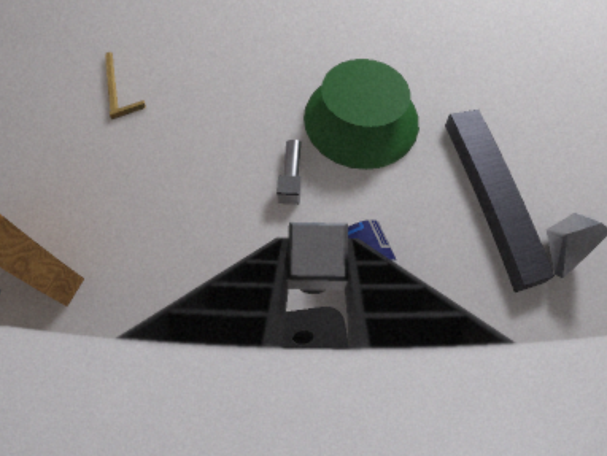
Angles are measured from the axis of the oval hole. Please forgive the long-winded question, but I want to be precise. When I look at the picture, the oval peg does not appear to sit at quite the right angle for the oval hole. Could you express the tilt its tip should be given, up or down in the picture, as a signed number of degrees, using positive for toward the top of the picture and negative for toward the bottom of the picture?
-5°
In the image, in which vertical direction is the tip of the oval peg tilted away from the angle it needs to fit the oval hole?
Up
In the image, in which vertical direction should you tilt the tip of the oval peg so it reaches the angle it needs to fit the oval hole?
Down
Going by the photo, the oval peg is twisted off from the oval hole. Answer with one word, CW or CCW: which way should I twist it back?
CCW
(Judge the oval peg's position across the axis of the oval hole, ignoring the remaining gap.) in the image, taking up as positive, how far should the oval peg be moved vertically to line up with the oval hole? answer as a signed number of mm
-2 mm
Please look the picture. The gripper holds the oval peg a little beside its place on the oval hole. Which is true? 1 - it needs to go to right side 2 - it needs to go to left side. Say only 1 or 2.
2
